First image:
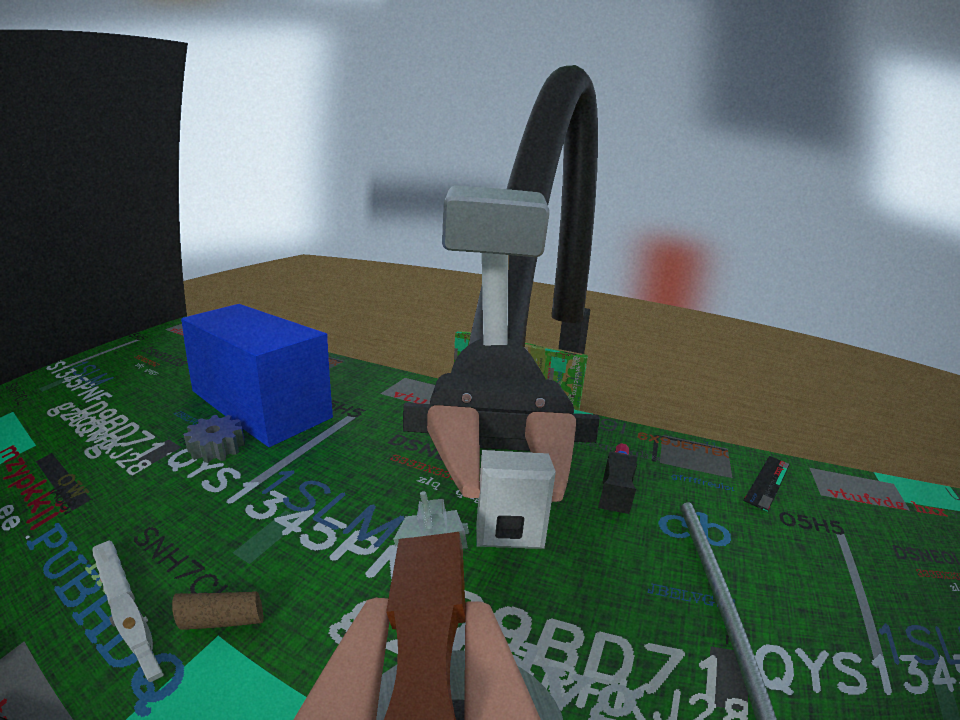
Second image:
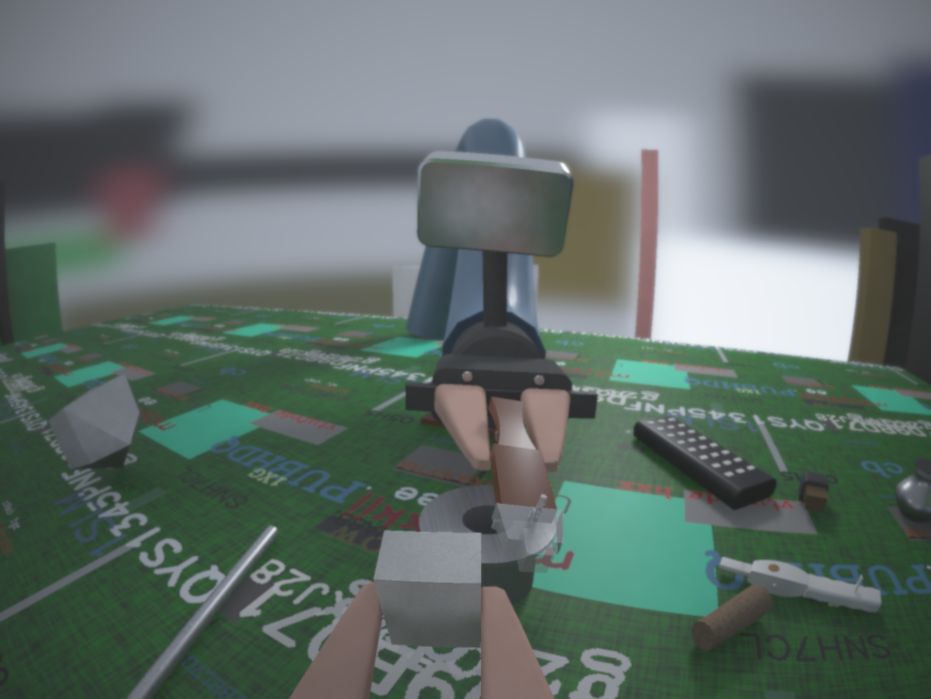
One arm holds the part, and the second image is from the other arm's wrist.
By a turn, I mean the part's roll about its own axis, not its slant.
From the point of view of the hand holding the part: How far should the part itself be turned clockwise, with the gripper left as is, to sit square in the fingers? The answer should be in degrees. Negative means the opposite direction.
9

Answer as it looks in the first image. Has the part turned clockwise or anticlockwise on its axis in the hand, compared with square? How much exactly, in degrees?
9 degrees anticlockwise

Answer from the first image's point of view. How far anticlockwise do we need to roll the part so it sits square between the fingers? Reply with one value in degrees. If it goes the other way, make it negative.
-9

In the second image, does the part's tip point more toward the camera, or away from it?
Toward
